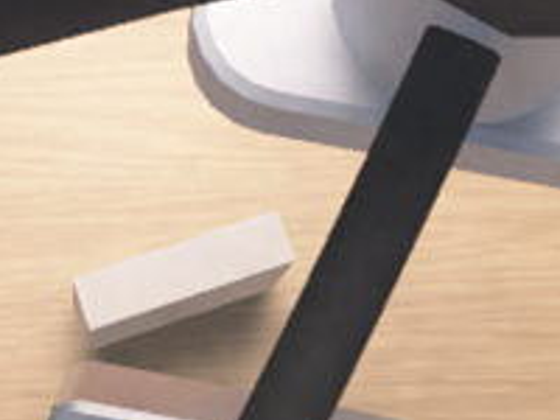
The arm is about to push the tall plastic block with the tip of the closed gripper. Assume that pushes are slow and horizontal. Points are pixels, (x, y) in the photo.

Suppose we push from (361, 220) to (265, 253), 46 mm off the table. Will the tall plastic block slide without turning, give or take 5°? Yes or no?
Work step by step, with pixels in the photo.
In the photo, it goes mostly left.
The center of mass is at (178, 283). Projected to the push's height, it's at (180, 278).
The push's line passes through the center of mass.
Pushing left, through the center of mass, slides it with almost no turn.
Answer: Yes
